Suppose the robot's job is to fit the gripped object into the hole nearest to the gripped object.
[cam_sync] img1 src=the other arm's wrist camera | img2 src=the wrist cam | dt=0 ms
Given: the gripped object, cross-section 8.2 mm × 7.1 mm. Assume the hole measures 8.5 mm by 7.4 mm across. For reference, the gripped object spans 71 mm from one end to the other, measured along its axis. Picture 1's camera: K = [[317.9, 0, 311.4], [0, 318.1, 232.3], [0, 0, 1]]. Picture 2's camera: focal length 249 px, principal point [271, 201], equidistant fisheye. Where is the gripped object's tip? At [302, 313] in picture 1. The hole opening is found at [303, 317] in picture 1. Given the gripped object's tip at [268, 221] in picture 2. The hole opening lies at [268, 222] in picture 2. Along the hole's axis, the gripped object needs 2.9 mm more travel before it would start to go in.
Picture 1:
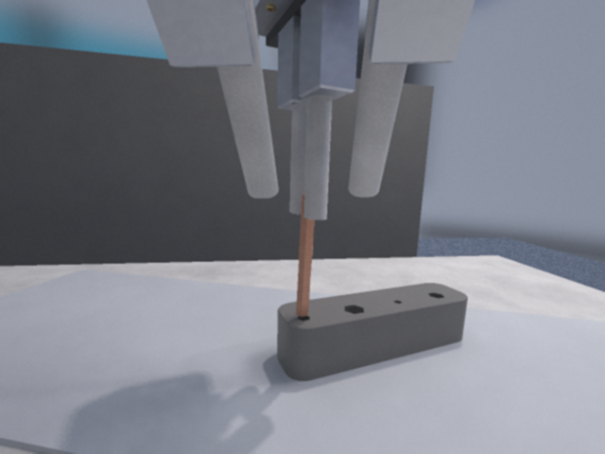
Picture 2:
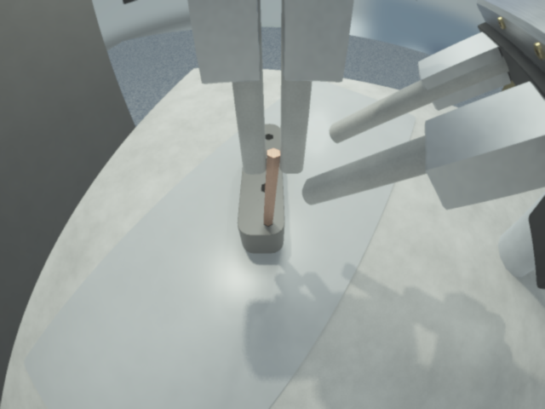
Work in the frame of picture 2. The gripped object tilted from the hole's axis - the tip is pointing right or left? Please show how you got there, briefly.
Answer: Tip at [268, 221]
50 mm back along its center line: [271, 178]
If it were straight, that would be at [266, 178]
The difference has a component of 5.6 px right
At about 1.63 px/mm, that's 5.6 / 1.63 = 3.4 mm
Its upper end leans asin(3.4 / 50) = 4° that way, so its tip points left
Answer: Left
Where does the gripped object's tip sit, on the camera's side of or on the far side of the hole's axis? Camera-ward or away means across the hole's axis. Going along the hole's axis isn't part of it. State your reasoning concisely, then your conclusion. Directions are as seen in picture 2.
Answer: Picture 2: tip at [268, 221], hole at [268, 222]
Picture 1: tip at [302, 313], hole at [303, 317]
Let g be the gap along the axis, d the offset away from picture 2's camera, and s the offset to the right in picture 2
s ≈ -0.1 mm
In picture 2 it looks 0.7 mm out along the axis: 0.53 g + 0.85 d = 0.7
In picture 1 it looks 2.5 mm out along the axis: 0.9 g + 0.19 d - 0.39 s = 2.5
Solving: g = 2.9 mm, d = -1.0 mm
Answer: Camera's side
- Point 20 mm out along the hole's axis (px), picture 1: [304, 286]
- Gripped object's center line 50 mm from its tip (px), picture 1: [307, 232]
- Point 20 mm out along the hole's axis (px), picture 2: [267, 207]
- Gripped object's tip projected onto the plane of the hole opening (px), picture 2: [268, 223]
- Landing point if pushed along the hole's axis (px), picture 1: [302, 318]
